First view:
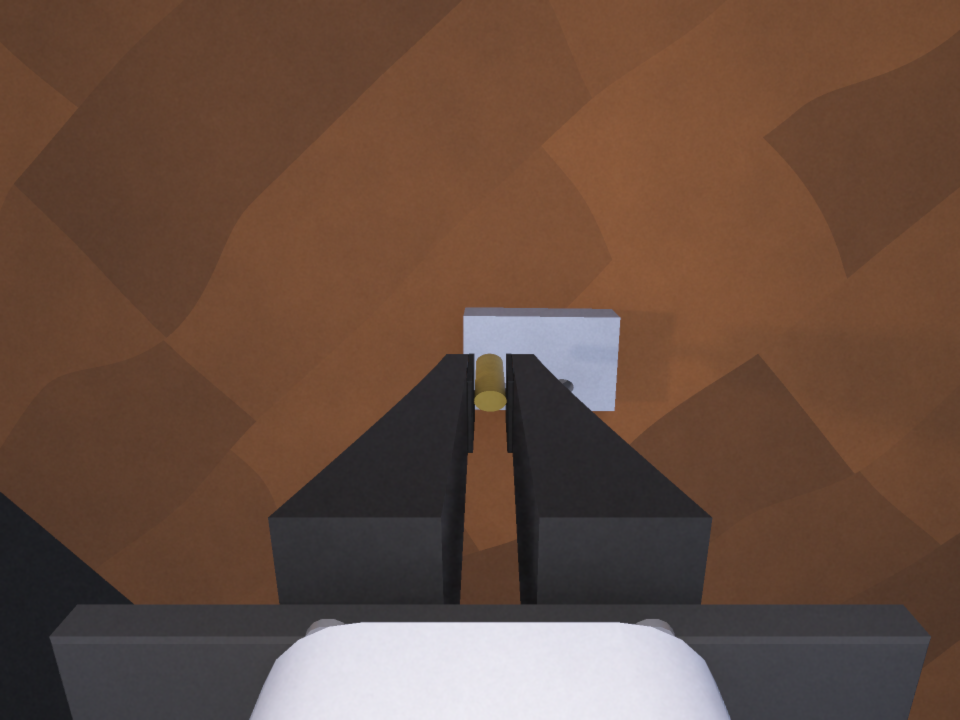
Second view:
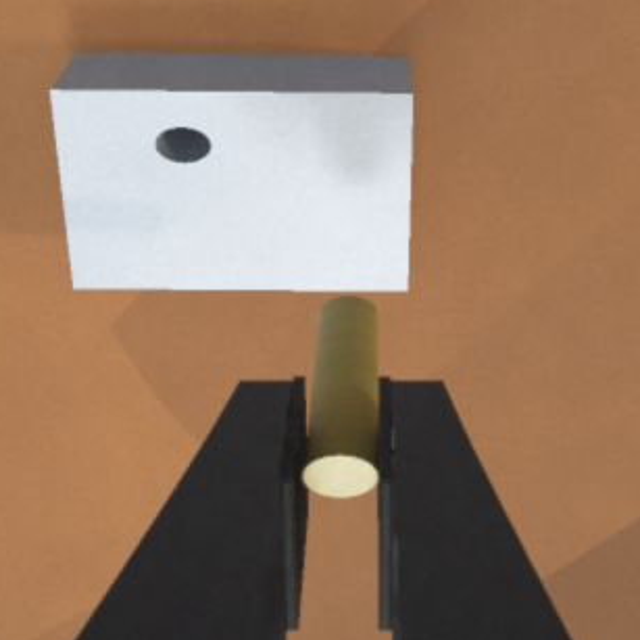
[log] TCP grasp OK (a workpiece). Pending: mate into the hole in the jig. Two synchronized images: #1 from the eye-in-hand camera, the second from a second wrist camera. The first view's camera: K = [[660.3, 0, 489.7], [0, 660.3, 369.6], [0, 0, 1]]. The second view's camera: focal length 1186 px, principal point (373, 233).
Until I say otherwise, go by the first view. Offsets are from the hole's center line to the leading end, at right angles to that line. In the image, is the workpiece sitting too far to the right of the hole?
No

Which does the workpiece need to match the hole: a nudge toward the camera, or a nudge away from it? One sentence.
It needs a nudge away from the camera.

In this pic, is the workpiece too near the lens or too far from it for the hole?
Too near
